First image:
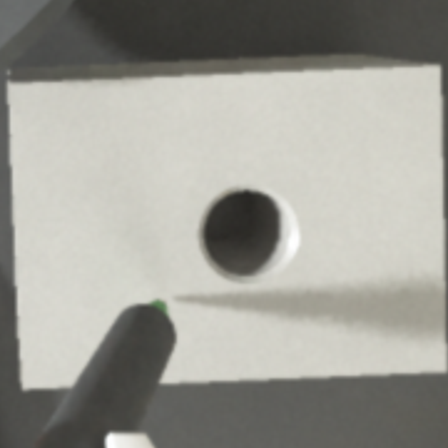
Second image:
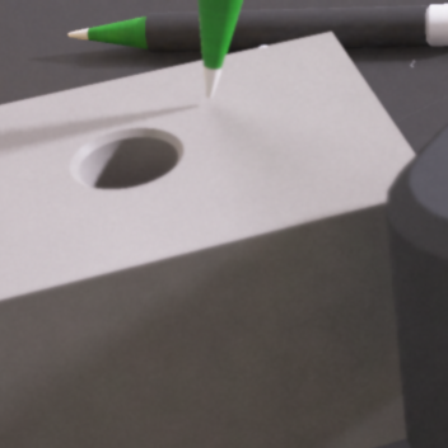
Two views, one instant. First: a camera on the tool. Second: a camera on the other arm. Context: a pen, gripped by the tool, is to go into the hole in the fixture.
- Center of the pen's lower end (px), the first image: (163, 299)
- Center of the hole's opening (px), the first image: (248, 234)
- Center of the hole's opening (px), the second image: (127, 157)
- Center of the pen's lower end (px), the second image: (209, 96)
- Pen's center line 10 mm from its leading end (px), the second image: (215, 36)
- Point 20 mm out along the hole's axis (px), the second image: (96, 33)
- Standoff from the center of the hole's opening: 1.2 mm
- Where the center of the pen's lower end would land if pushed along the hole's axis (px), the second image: (210, 103)
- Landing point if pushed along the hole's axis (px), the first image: (162, 298)
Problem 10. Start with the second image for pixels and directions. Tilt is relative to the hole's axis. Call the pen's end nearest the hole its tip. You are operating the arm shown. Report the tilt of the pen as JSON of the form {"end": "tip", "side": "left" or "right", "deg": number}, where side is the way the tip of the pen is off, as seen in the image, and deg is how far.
{"end": "tip", "side": "left", "deg": 15}
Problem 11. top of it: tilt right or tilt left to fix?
left
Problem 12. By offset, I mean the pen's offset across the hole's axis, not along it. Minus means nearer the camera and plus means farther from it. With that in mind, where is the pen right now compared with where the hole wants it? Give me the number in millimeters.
+11.3 mm
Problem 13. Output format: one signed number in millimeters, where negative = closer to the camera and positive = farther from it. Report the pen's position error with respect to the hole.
11.3
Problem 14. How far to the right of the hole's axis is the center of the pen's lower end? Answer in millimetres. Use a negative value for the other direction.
13.8
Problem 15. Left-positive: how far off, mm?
-13.8 mm
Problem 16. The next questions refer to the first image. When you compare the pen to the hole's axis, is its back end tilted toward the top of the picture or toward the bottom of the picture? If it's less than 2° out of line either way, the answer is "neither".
neither
